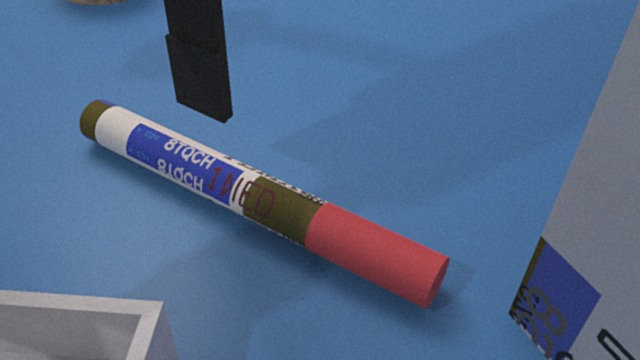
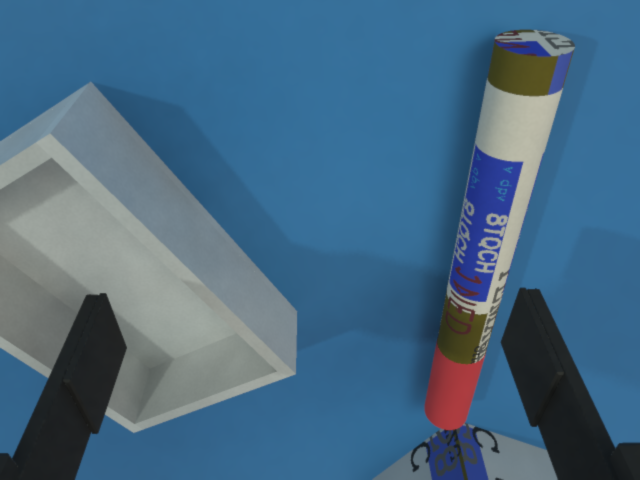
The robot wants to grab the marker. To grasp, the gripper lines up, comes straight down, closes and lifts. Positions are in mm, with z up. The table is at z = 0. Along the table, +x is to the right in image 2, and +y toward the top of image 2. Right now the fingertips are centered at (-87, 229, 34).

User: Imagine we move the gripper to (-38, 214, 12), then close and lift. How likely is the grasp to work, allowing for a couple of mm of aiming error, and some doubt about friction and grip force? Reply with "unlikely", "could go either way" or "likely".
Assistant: could go either way
